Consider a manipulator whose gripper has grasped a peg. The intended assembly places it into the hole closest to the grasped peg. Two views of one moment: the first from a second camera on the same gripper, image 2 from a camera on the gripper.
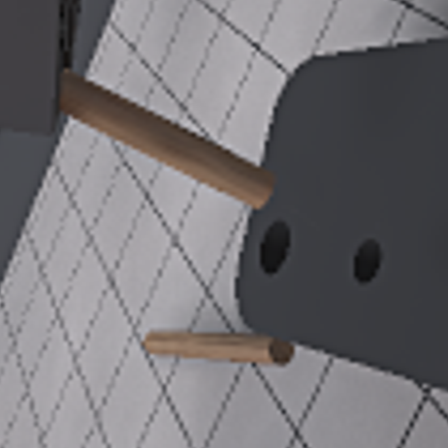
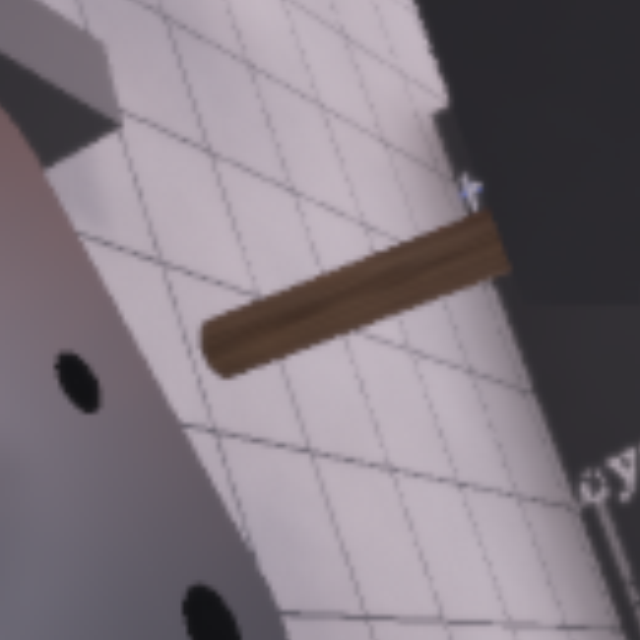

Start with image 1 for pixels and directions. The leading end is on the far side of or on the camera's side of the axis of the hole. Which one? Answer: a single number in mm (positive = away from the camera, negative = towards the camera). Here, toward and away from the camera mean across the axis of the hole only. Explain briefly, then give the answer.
Image 1: leading end at [264, 190], hole at [367, 261]
Image 2: leading end at [220, 348], hole at [78, 382]
Let g be the gap along the axis, d the offset away from image 1's camera, and s the offset downward in image 1
s ≈ -5.1 mm
In image 1 it looks 14.6 mm out along the axis: 0.83 g + 0.56 d + 0.01 s = 14.6
In image 2 it looks 3.0 mm across the axis (down is positive): 0.99 d + 0.11 s = 3.0
Solving: g = 15.2 mm, d = 3.6 mm
So: 3.6
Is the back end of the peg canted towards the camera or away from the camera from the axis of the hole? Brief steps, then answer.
If it were straight, the peg would be seen about 62° from end-on
It's seen about 69° from end-on
Its back end leans 69 - 62 = 7° away from the camera, so its leading end points towards the camera
So: away
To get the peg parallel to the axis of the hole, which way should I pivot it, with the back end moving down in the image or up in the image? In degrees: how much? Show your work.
Leading end at [264, 190]
20 mm back along its center line: [129, 123]
If it were straight, that would be at [125, 149]
The difference has a component of 26.7 px up in the image
At about 8.04 px/mm, that's 26.7 / 8.04 = 3.3 mm
Its back end leans asin(3.3 / 20) = 9° that way, so its leading end points down in the image
So: down, 9°
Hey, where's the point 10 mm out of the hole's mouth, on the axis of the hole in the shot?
[302, 243]
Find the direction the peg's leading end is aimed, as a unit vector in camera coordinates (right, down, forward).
[0.87, 0.45, 0.19]
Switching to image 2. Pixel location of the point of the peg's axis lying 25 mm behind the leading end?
[476, 248]
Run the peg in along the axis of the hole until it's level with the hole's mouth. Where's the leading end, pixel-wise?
[67, 429]
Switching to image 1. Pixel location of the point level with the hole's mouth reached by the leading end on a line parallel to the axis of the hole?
[361, 219]
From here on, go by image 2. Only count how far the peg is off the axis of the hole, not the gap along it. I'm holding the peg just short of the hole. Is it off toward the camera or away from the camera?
It's off toward the camera.
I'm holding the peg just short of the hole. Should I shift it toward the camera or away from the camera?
I should shift it away from the camera.
